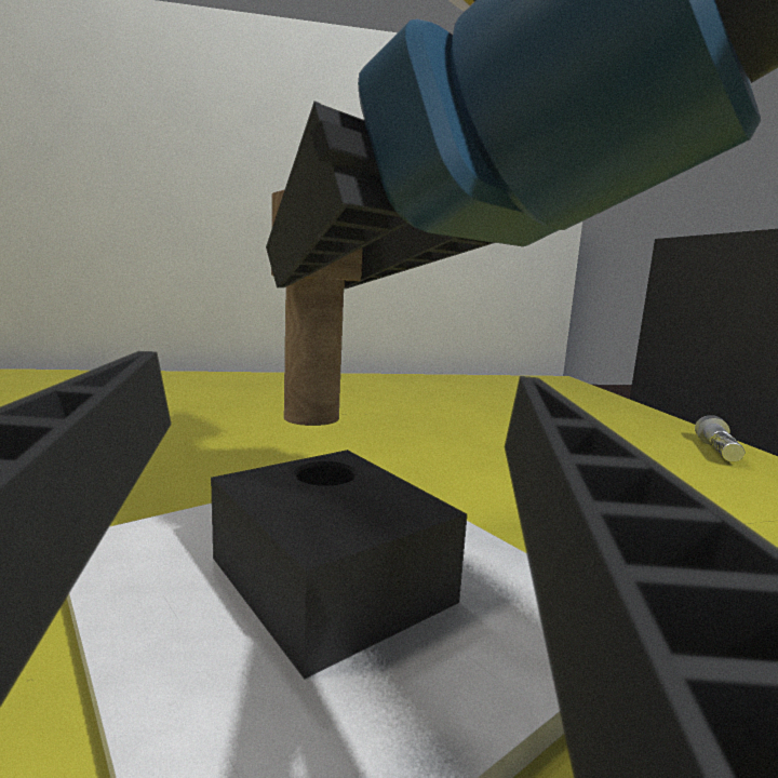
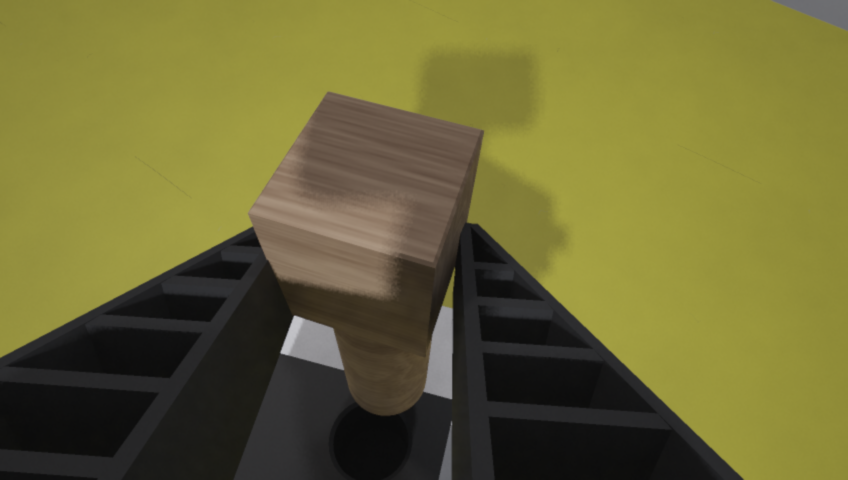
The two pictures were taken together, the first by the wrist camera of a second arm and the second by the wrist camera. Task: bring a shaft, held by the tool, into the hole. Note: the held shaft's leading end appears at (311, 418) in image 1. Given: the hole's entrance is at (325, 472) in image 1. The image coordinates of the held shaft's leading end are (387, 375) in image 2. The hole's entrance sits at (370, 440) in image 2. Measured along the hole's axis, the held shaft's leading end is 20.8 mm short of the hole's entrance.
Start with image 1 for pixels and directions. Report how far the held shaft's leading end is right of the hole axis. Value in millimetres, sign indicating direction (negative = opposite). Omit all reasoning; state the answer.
-7

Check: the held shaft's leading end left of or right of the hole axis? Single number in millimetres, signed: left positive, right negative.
7

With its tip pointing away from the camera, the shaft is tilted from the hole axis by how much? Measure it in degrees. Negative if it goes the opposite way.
-1
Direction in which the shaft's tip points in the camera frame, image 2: [-0.04, 0.56, 0.83]

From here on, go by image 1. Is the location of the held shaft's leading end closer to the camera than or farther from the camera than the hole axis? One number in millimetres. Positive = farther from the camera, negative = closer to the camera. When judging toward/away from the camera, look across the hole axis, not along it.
15

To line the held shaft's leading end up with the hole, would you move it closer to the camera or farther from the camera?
Closer
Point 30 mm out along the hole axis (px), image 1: (327, 407)
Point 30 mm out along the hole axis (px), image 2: (364, 416)
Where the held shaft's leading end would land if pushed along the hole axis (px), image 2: (389, 394)
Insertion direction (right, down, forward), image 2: [-0.03, 0.56, 0.83]
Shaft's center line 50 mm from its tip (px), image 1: (314, 308)
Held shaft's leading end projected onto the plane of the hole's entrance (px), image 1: (310, 460)

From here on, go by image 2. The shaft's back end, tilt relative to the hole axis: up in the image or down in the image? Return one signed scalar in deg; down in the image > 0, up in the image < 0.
0
